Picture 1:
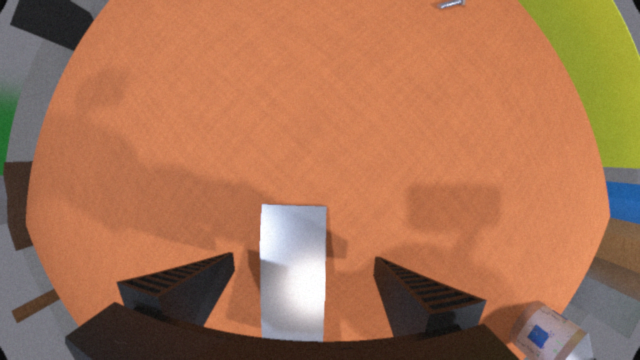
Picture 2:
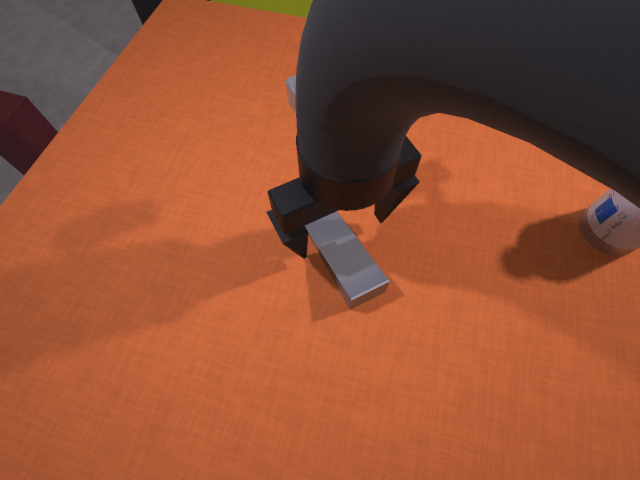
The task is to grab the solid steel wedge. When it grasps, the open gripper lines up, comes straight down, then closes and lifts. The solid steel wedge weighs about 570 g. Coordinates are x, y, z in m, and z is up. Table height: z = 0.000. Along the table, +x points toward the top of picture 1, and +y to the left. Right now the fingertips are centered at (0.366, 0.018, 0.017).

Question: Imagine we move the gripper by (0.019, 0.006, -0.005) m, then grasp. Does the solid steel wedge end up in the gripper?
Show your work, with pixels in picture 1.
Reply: Open fingertips: (225, 230) and (363, 235)
Their height above the table: 0.011 m
Way in: clear.
Between the pads: nothing. They close 0.002 m short of it.
Answer: No.

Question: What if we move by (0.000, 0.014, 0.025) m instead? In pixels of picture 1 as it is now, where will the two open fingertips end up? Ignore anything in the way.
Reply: (196, 276) and (357, 288)

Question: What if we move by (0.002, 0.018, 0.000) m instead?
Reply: (209, 256) and (344, 265)
